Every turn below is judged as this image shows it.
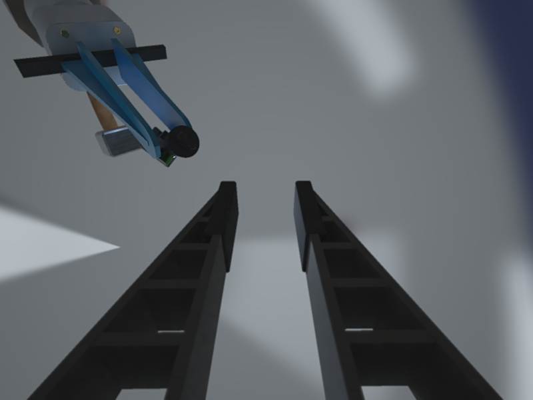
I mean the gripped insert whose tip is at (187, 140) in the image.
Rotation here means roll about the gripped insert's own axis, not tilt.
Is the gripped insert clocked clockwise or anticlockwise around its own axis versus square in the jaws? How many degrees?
anticlockwise, 31.6°
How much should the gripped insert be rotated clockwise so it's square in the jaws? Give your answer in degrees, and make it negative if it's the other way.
31.6
